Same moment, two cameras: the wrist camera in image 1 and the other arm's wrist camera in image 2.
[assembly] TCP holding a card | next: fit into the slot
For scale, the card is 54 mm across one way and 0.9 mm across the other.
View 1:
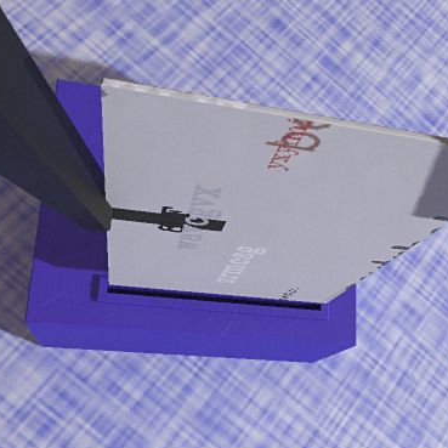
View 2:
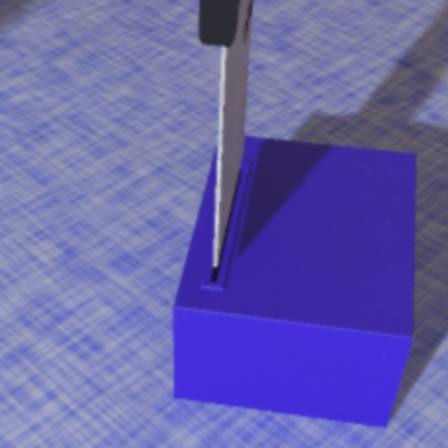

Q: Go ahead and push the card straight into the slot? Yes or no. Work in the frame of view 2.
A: Yes. It's lined up and straight, so slide it straight in.
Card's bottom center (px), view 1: (222,292)
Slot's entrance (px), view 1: (219,298)
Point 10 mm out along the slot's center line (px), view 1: (226,289)
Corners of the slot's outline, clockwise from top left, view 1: (109,285), (319,303), (319,310), (108,292)
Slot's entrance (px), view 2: (227,219)
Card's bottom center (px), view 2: (229,205)
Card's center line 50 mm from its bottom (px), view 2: (237,44)
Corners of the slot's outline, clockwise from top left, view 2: (237,164), (243,165), (217,281), (210,280)
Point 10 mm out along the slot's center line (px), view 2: (229,192)
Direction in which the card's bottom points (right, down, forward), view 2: [0.00, 0.64, 0.77]
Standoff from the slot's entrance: 5.2 mm
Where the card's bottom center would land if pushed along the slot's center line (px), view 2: (228,219)
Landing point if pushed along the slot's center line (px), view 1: (219,297)
